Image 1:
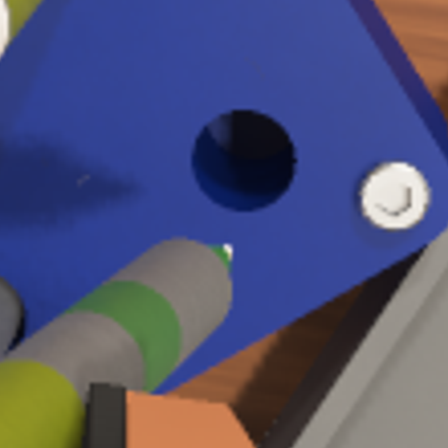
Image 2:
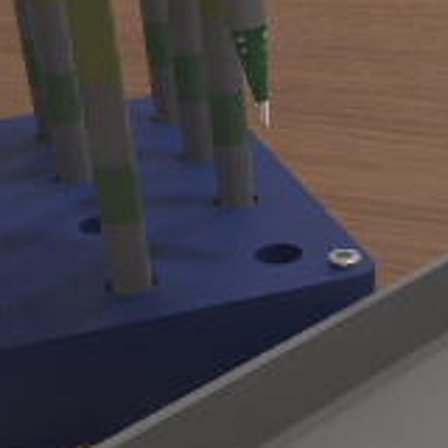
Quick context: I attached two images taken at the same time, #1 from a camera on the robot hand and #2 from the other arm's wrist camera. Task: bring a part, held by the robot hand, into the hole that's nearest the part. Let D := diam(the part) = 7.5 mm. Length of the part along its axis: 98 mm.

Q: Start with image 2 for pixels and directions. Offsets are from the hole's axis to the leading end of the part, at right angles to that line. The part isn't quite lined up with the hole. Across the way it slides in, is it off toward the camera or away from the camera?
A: toward

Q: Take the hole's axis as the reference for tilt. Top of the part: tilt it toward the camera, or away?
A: Toward

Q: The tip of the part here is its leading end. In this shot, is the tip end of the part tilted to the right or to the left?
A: It's tilted to the right.

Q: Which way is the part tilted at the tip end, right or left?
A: Right

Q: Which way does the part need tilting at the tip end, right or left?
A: Left
